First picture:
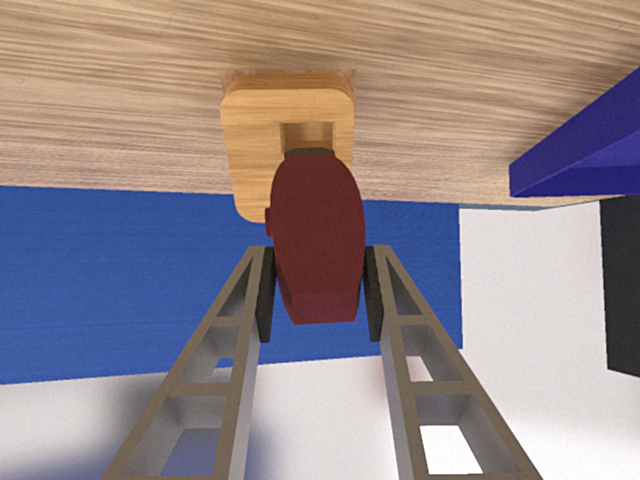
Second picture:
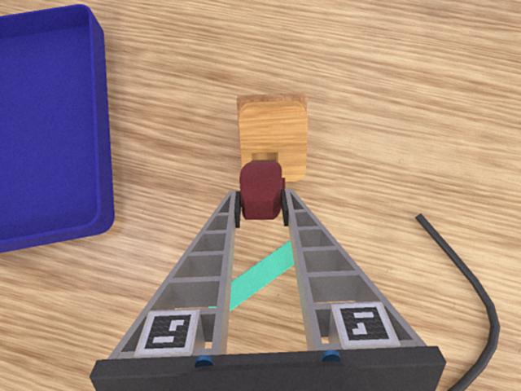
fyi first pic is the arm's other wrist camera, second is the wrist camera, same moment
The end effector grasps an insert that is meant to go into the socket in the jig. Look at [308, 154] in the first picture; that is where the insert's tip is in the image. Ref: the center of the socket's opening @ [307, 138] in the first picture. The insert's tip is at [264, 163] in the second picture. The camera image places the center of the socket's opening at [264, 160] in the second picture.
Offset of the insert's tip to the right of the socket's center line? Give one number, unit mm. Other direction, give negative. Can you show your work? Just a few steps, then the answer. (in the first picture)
Tip at [308, 154], socket at [307, 138]
Gap along the axis ≈ 9.3 mm
Pushed straight in, it lands at [309, 142]
Its miss has a component of 1.2 px to the right
Scale that way ≈ 2.64 px/mm
Offset = 1.2 / 2.64 = 0.5 mm
Answer: 0.5
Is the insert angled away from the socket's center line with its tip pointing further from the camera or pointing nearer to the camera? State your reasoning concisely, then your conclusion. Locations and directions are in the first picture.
Tip at [308, 154]
50 mm back along its center line: [318, 251]
If it were straight, that would be at [305, 243]
The difference has a component of 7.2 px further from the camera
At about 2.8 px/mm, that's 7.2 / 2.8 = 2.6 mm
Its tail end leans asin(2.6 / 50) = 3° that way, so its tip points nearer to the camera
Answer: nearer
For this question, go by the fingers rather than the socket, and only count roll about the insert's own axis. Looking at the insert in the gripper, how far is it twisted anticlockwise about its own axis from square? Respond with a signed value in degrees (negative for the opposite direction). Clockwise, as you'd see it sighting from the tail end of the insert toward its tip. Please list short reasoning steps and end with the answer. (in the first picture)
Across its tip, its midline runs from [295, 154] to [321, 153]
Square in the fingers, that would run from [295, 154] to [321, 153]
So it's rolled about 0°
Answer: 0
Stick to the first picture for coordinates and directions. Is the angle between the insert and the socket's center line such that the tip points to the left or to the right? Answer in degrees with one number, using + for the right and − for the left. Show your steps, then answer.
Tip at [308, 154]
50 mm back along its center line: [318, 251]
If it were straight, that would be at [305, 243]
The difference has a component of 13.2 px to the right
At about 3.7 px/mm, that's 13.2 / 3.7 = 3.6 mm
Its tail end leans asin(3.6 / 50) = 4° that way, so its tip points to the left
Answer: -4
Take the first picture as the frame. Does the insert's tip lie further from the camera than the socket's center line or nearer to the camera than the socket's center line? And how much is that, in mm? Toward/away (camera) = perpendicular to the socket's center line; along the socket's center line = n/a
1.6 mm further
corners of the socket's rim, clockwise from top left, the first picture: [281, 123], [333, 123], [333, 152], [283, 153]
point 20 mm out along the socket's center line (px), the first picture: [306, 165]
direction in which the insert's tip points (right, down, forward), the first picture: [-0.08, -0.68, 0.73]
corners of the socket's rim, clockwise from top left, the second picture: [251, 153], [277, 152], [277, 167], [252, 168]
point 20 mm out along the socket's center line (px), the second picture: [265, 172]
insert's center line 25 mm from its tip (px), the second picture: [262, 177]
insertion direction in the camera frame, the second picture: [-0.02, -0.49, 0.87]
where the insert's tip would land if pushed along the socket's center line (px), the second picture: [263, 158]
